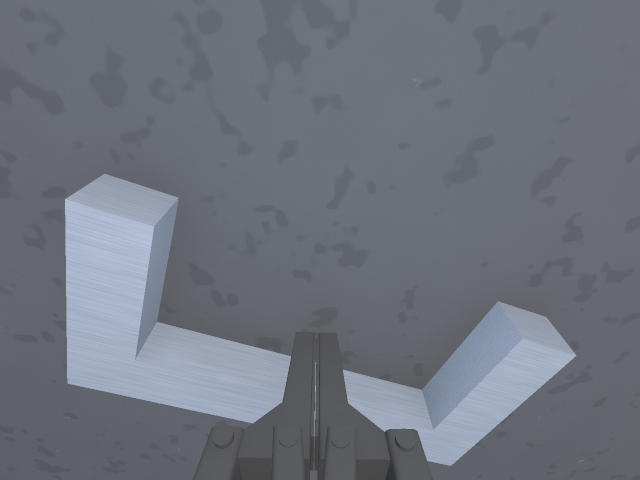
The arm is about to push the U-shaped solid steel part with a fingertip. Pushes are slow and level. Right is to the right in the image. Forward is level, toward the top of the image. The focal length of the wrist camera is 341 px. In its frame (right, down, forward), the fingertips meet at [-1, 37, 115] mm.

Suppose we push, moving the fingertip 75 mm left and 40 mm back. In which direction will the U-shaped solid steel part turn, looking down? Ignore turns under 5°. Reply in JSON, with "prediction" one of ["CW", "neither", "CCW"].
{"prediction": "CCW"}
